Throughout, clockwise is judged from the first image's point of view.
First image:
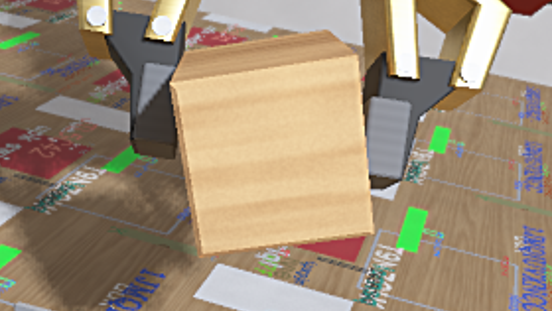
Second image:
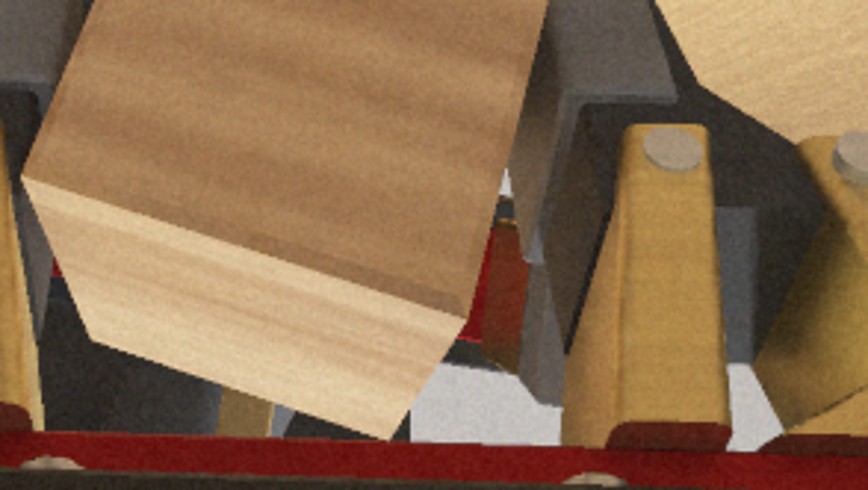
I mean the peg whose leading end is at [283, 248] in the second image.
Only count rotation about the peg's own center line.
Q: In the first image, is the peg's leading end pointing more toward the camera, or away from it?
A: Toward
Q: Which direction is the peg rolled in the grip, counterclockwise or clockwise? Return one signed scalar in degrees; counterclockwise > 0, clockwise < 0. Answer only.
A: 17
